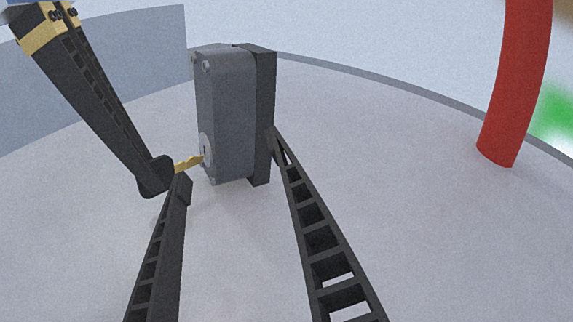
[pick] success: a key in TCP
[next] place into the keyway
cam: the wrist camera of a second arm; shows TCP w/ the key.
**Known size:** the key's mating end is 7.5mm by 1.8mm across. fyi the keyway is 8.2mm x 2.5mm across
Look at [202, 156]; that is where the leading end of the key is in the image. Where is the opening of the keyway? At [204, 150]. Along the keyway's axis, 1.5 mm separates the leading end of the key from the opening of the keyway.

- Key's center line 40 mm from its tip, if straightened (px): [143, 170]
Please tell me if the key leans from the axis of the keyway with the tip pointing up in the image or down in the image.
Up
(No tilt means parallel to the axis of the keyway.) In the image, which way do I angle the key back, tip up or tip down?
Tip down
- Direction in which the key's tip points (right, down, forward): [0.78, -0.38, 0.50]
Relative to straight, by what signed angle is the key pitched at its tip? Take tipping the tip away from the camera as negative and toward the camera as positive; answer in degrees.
-15°
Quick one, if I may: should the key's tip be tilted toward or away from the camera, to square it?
Toward
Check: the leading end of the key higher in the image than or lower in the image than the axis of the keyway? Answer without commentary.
Lower
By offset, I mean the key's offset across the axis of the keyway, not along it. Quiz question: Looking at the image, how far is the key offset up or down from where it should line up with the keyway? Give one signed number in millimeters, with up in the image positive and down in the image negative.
-3.7 mm
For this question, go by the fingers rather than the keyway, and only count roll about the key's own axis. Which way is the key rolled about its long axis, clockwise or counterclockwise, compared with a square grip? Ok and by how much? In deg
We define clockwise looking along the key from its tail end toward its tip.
Can't tell exactly from this view: probably between 35 degrees clockwise and 7 degrees counterclockwise. I'd look again from closer, or from another side.
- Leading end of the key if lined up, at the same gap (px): [202, 150]
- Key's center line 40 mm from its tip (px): [149, 180]
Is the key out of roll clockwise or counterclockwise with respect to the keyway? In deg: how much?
Unclear from this view: probably between 8 degrees clockwise and 34 degrees counterclockwise. I'd look again from closer, or from another side.
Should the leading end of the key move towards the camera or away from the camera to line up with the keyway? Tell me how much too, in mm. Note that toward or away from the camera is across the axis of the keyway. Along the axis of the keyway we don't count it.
Unclear from this view: probably between 6.0 mm towards and 6.0 mm away. A closer look or another angle would help.
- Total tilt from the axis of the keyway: 18 degrees
